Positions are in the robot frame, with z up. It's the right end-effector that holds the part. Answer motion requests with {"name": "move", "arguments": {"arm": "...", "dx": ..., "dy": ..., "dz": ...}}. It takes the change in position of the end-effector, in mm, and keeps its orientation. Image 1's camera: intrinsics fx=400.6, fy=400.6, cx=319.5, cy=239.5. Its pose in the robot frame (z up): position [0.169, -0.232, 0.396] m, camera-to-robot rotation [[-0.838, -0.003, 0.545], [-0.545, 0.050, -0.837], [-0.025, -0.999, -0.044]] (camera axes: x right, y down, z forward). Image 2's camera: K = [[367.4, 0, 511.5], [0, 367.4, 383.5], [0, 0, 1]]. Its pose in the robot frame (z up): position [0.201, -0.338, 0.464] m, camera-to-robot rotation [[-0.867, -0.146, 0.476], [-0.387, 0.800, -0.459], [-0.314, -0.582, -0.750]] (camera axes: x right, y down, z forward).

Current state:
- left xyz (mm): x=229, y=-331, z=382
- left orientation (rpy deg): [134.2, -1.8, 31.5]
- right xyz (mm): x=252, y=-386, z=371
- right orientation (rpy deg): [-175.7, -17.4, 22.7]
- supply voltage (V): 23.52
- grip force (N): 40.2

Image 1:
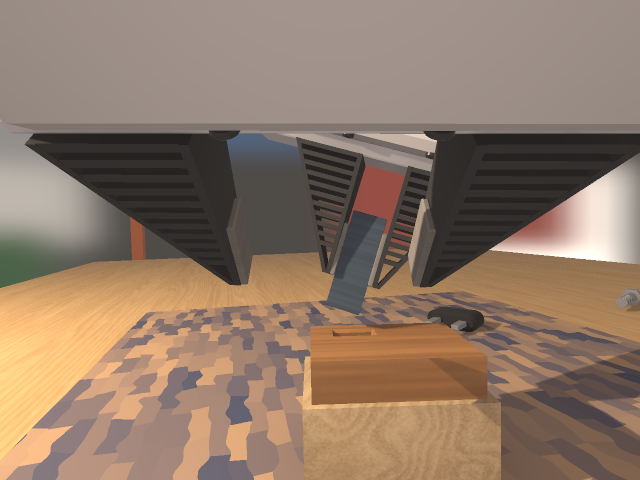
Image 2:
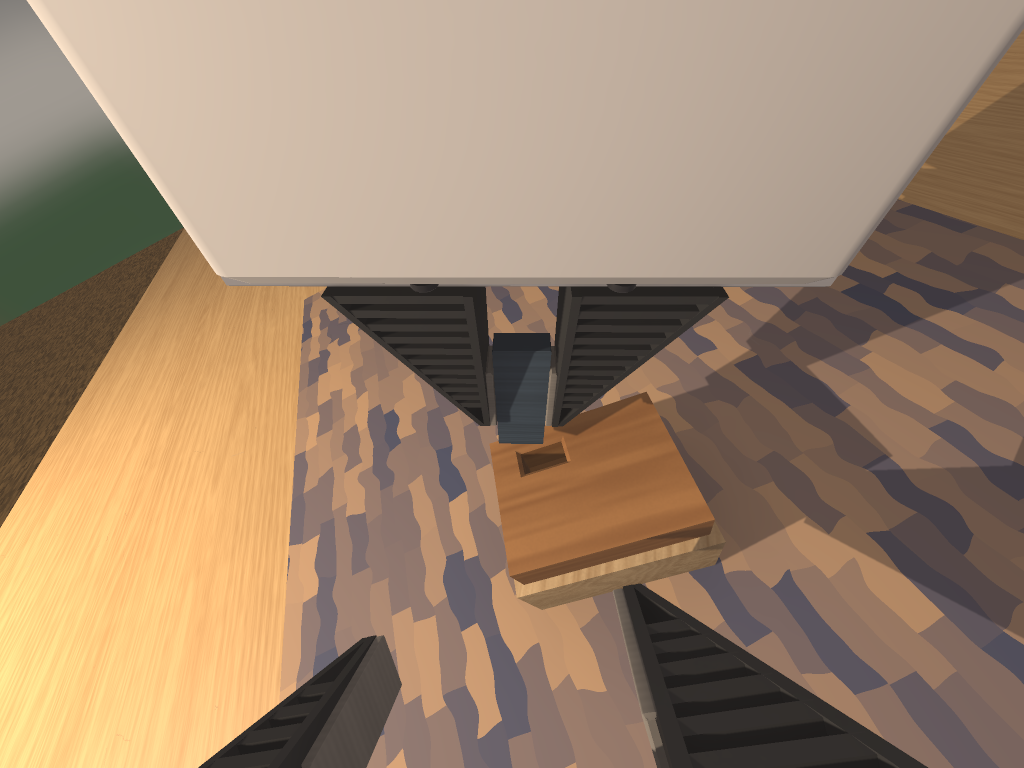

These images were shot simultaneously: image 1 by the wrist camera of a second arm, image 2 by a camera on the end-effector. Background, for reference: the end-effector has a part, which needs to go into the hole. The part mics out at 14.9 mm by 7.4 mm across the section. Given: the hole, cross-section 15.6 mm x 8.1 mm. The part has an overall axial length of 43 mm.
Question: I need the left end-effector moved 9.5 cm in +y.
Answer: {"name": "move", "arguments": {"arm": "left", "dx": 0, "dy": 95, "dz": 0}}
